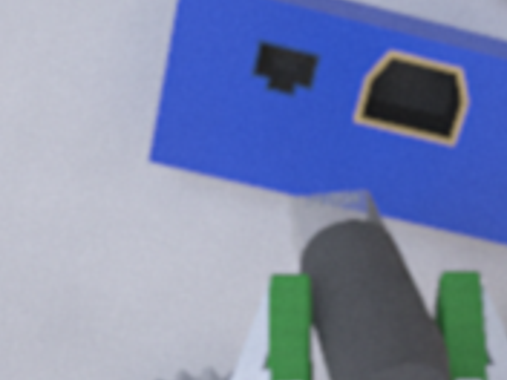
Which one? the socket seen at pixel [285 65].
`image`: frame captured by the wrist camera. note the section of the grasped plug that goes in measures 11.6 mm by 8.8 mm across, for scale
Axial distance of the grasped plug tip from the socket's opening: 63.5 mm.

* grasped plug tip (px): [328, 212]
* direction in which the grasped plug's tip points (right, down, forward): [-0.19, -0.50, 0.85]
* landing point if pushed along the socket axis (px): [330, 82]
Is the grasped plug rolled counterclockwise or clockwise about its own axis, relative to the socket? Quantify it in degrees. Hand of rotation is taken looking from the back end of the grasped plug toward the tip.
counterclockwise, 15.3 degrees
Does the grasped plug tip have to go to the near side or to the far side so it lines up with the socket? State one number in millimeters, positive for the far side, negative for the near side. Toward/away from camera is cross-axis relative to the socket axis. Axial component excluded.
-2.7
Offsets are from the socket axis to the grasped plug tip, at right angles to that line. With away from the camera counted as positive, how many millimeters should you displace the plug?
-2.7 mm
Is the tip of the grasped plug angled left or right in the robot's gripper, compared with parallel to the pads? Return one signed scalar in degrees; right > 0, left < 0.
-10.3
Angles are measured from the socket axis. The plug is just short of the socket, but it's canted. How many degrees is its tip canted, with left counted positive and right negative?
+10.6°
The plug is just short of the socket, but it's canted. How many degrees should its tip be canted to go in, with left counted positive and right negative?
-10.6°
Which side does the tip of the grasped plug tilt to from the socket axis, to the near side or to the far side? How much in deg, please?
near side, 2.0 degrees
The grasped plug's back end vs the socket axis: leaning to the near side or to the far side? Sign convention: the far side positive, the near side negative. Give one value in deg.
2.0
